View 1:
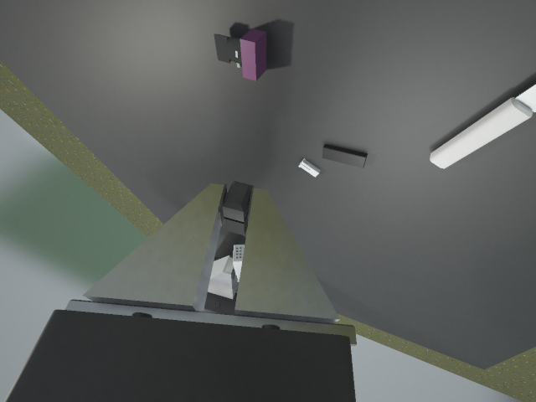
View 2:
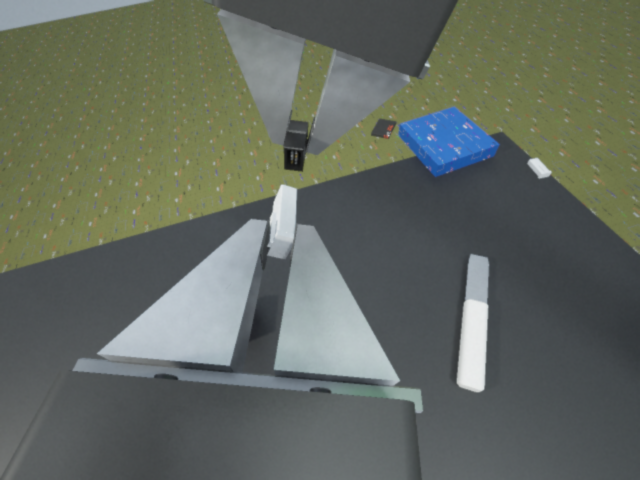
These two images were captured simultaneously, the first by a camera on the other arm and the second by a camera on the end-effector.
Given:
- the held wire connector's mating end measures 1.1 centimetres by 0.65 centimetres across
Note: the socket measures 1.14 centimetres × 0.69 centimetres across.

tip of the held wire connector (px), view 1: (238, 252)
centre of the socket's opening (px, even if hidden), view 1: (239, 221)
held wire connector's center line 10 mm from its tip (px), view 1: (240, 260)
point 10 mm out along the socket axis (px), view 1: (240, 230)
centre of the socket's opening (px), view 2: (293, 160)
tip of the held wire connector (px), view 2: (285, 195)
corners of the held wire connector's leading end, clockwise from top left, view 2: (281, 183), (297, 188), (288, 206), (273, 202)
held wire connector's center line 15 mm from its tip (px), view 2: (283, 222)
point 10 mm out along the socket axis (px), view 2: (290, 174)
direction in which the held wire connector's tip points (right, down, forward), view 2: [-0.04, -0.77, 0.64]
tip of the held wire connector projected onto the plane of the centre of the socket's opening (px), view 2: (294, 151)
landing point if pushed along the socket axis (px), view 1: (236, 229)
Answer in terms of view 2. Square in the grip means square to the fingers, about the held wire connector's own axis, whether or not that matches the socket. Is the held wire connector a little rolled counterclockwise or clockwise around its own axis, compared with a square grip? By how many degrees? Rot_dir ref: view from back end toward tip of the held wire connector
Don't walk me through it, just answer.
19° clockwise
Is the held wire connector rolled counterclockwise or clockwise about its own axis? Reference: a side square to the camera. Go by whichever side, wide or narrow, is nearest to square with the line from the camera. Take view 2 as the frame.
clockwise
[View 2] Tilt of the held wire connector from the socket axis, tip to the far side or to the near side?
far side
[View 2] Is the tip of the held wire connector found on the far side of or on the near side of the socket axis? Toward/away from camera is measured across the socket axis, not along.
near side
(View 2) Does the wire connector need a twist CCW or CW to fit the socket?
It needs a 19° twist CCW.
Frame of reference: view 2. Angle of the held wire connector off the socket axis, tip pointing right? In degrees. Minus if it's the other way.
-5
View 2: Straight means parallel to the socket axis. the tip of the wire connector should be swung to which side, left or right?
right
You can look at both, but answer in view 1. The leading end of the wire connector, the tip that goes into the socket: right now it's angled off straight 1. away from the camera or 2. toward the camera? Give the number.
1
